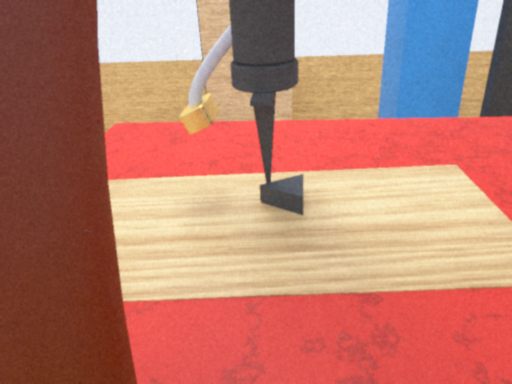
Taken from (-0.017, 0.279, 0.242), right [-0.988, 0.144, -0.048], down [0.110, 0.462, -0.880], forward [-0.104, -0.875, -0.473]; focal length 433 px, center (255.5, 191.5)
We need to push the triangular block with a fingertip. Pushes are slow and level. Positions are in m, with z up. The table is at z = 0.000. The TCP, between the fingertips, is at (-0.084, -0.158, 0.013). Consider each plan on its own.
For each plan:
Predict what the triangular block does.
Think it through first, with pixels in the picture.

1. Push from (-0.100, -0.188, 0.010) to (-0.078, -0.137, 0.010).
Center of mass: (288, 193)
Path: (277, 174) to (267, 196)
Looking along the push, its line passes 0.023 m right of the center of mass.
Pushing on the right turns it counterclockwise.
Answer: It slides, and turns counterclockwise by about 30° (seen from above).

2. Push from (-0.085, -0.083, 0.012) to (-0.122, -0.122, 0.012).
Center of mass: (288, 193)
Path: (282, 219) to (308, 196)
Looking along the push, its line passes 0.023 m right of the center of mass.
Pushing on the right turns it counterclockwise.
Answer: It slides, and turns counterclockwise by about 45° (seen from above).

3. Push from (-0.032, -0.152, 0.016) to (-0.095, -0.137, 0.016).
Center of mass: (288, 193)
Path: (223, 190) to (281, 190)
The line of the push goes through the center of mass.
That leaves almost no lever to turn it.
Answer: It slides along with almost no turn.
